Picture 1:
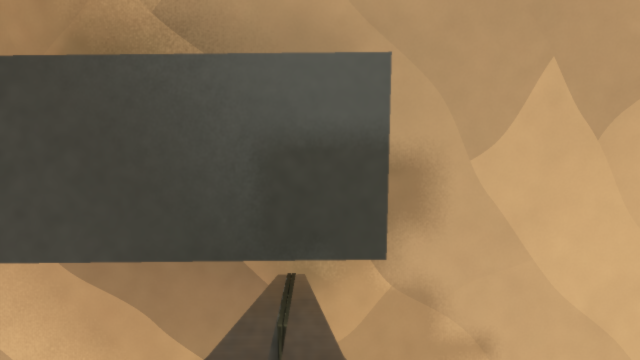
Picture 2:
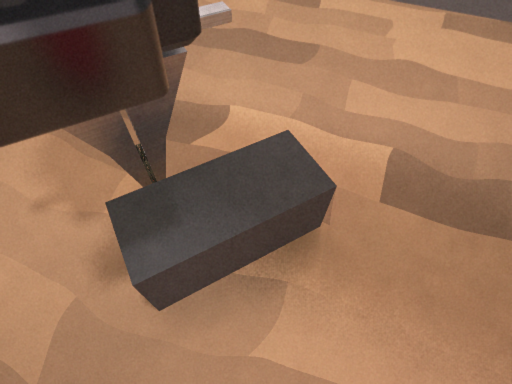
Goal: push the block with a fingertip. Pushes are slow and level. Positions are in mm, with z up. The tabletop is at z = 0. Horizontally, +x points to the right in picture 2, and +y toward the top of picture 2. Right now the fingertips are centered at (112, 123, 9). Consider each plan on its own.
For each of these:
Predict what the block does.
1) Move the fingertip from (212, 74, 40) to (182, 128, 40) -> It slides, and turns counterclockwise by about 45° (seen from above).
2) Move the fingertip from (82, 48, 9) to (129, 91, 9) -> It slides, and turns clockwise by about 5° (seen from above).
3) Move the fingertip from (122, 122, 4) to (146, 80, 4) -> It slides, and turns counterclockwise by about 20° (seen from above).
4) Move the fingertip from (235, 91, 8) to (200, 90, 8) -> It slides, and turns counterclockwise by about 10° (seen from above).
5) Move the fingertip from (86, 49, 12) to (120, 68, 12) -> It slides along with almost no turn.
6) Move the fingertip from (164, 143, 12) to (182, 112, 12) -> It slides, and turns clockwise by about 20° (seen from above).
